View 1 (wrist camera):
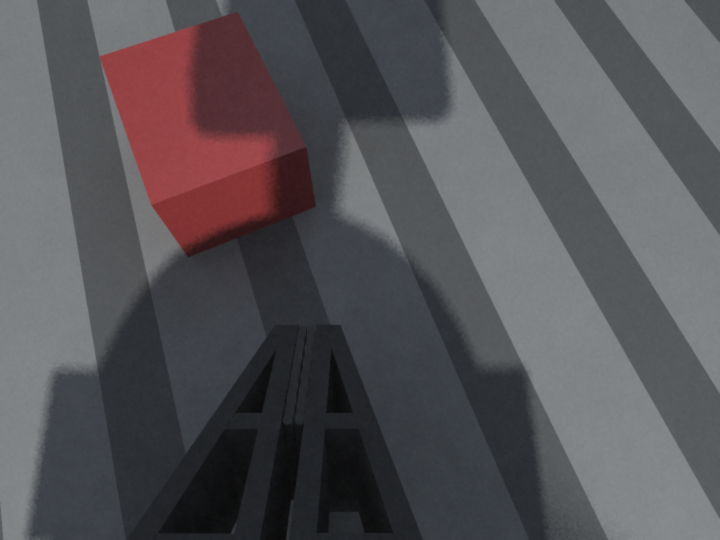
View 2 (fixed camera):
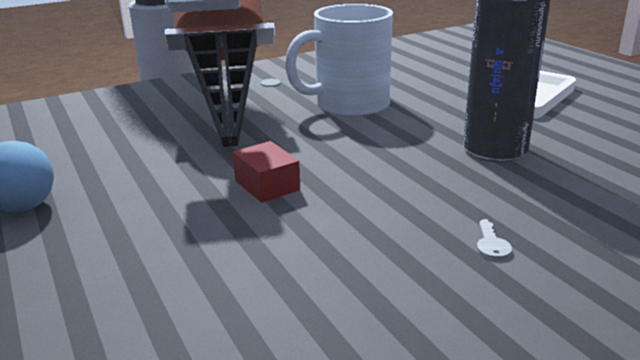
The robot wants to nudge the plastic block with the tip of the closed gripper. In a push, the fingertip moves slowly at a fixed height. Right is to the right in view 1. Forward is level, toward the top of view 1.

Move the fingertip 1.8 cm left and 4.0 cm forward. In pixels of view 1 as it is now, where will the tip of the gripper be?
(234, 185)

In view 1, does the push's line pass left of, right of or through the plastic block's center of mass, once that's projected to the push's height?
Through it

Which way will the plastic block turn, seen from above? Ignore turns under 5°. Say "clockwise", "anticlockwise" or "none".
none

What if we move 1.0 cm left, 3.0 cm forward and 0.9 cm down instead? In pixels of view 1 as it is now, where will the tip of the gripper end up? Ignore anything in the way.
(274, 244)

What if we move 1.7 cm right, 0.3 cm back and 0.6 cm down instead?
(396, 383)

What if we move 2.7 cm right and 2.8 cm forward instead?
(440, 233)
